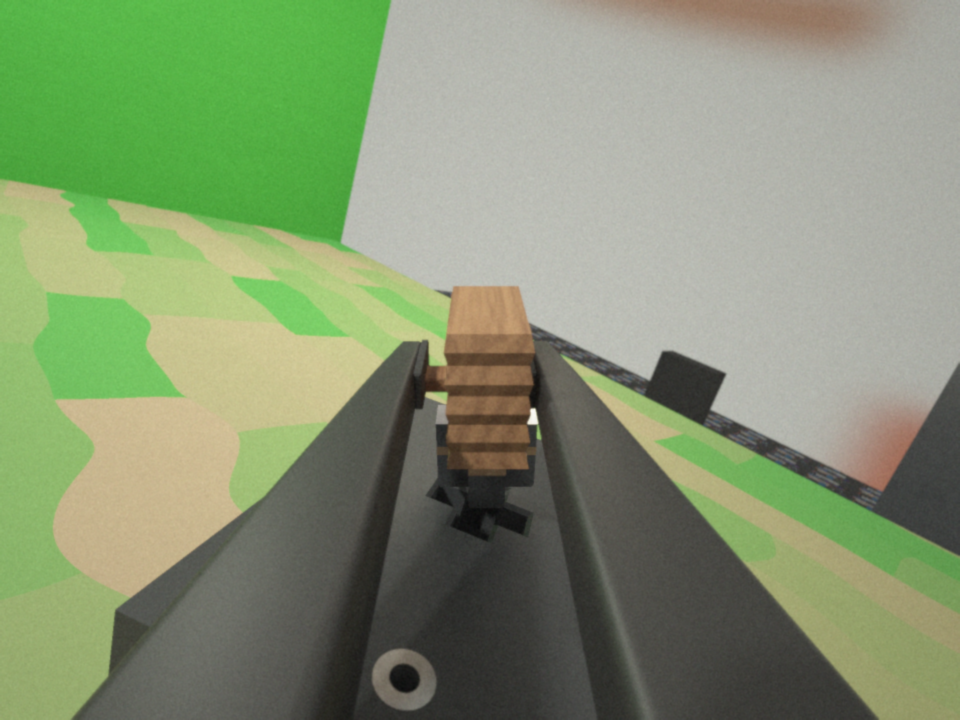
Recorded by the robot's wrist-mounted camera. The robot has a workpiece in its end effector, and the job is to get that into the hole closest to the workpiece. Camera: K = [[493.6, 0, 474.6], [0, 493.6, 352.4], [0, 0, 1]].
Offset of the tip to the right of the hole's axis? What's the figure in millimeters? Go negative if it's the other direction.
-1.0

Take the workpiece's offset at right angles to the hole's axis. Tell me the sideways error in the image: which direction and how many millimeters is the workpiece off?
Left, 1.0 mm

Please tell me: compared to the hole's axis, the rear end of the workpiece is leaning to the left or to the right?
left

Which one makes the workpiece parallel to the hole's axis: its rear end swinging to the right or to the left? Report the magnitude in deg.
14° right

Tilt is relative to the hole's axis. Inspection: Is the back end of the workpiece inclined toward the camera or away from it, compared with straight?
The back end is inclined 12° toward the camera.

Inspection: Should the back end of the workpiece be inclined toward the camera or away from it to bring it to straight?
The back end should be inclined 12° away from the camera.

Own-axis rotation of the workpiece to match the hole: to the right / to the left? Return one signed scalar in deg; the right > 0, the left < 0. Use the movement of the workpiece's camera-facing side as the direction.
-15

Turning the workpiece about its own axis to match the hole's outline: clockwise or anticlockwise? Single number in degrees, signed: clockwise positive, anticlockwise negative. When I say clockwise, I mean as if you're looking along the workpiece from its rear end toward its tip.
+15

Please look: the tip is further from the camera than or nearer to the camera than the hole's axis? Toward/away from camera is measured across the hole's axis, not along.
further

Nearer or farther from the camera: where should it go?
nearer
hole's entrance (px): (480, 504)
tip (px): (485, 476)
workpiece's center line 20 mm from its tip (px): (486, 400)
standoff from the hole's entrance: 5.8 mm
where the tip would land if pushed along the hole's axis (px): (478, 498)
